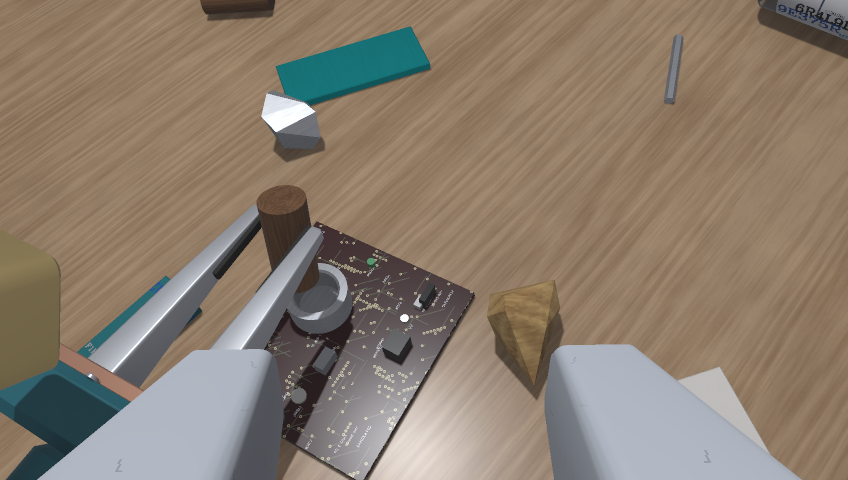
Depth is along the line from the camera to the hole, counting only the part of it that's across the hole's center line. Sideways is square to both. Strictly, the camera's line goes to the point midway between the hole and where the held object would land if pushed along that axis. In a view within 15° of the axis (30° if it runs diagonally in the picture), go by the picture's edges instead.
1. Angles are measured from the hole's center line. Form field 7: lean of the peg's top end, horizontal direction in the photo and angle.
Right, 9°
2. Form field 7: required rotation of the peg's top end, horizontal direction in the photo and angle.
Left, 9°
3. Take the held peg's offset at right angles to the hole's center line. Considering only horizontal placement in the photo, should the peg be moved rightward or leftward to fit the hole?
It should be moved rightward.
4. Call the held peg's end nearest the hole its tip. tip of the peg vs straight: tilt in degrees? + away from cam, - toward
-14°
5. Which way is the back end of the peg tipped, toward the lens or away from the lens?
Away from the lens
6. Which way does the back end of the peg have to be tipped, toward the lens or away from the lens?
Toward the lens
